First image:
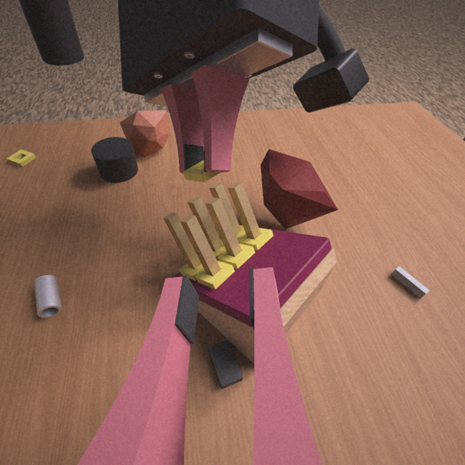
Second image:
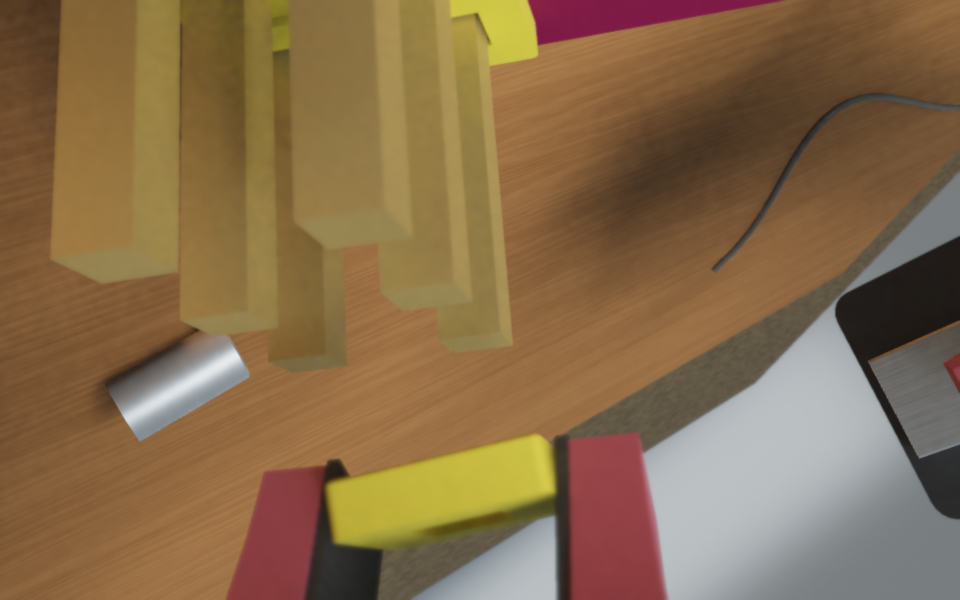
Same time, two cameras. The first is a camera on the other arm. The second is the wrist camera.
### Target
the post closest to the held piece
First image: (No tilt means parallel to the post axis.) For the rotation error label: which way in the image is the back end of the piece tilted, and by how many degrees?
Right, 5°

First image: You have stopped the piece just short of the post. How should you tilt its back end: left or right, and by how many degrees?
Left, 5°

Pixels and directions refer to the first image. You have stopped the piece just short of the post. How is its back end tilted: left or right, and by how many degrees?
Right, 5°

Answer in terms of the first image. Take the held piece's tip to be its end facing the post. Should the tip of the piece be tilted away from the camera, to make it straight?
No

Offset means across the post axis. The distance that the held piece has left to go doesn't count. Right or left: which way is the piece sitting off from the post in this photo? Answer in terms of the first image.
right

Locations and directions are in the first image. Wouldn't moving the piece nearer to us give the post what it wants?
No
